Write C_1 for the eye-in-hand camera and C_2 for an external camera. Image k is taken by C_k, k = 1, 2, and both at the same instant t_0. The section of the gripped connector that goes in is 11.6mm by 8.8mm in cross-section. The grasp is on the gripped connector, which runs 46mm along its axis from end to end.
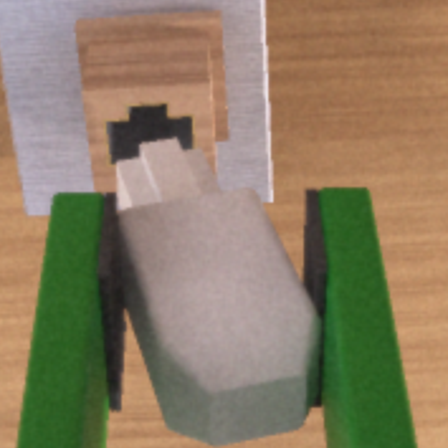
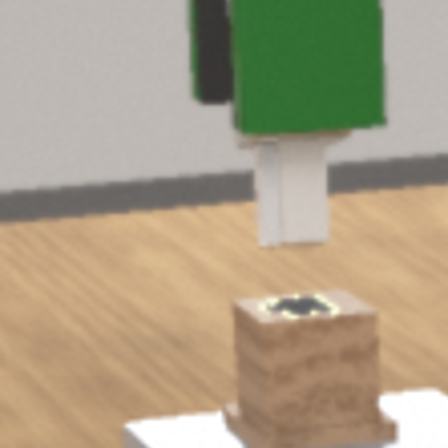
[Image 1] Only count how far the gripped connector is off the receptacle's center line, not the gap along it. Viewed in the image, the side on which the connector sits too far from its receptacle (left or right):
Right
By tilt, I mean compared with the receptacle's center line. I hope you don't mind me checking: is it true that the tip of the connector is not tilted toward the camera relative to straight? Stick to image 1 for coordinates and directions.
No
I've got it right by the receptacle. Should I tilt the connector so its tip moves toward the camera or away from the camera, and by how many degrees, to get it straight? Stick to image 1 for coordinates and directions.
Tip away from the camera, 2.0°
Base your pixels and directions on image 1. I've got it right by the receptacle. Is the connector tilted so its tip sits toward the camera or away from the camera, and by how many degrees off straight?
Tip toward the camera, 2.0°
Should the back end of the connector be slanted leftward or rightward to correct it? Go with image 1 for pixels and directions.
It should be slanted leftward.
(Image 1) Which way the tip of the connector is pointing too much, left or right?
It points too much to the left.
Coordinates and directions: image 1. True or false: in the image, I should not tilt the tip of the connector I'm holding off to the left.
True
